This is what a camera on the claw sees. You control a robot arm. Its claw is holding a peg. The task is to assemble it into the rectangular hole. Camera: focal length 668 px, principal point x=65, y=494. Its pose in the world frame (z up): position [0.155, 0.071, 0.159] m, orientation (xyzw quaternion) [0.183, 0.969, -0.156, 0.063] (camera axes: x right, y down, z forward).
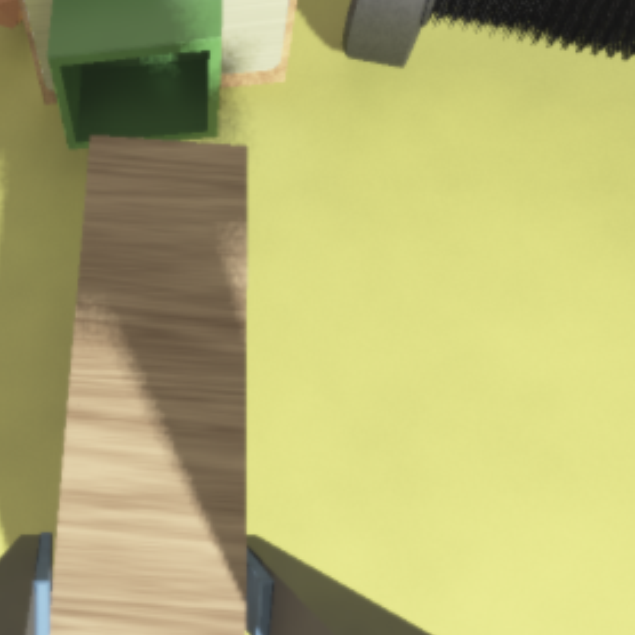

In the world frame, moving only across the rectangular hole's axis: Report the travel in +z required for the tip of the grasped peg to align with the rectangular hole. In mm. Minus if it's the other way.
0
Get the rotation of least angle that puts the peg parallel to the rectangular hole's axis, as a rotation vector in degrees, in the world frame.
[0, 0, 0]
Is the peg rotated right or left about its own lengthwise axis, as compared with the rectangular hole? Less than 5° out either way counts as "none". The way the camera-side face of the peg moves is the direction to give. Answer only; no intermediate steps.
Right
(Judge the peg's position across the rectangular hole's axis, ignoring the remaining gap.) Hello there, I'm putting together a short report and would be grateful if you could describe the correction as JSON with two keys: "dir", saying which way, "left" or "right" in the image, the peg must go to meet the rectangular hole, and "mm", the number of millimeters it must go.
{"dir": "left", "mm": 7}
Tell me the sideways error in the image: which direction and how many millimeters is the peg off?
Right, 7 mm
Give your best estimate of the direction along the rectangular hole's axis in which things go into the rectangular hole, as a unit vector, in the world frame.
[-0.41, -0.91, 0.00]
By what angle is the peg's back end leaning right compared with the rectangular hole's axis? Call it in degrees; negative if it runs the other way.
0
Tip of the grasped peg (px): x=161, y=174
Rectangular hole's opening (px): x=137, y=100
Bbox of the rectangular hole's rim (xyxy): [59, 49, 209, 142]
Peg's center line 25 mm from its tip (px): x=157, y=266
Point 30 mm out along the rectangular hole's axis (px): x=131, y=201
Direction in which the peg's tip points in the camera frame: [0.08, -0.96, 0.27]
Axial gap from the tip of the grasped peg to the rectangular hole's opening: 23 mm
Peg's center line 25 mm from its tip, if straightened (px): x=157, y=266
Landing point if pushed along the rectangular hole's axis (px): x=164, y=96
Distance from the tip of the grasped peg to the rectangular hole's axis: 7 mm
